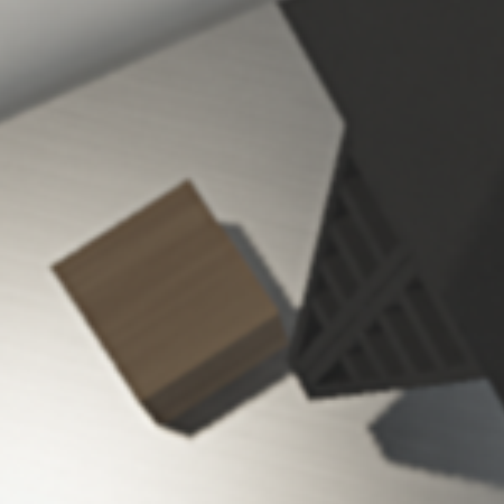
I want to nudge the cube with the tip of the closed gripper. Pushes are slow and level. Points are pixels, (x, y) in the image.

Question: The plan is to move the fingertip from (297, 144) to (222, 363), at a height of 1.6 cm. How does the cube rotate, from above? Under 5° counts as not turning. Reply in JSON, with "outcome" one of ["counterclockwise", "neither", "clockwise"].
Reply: {"outcome": "clockwise"}
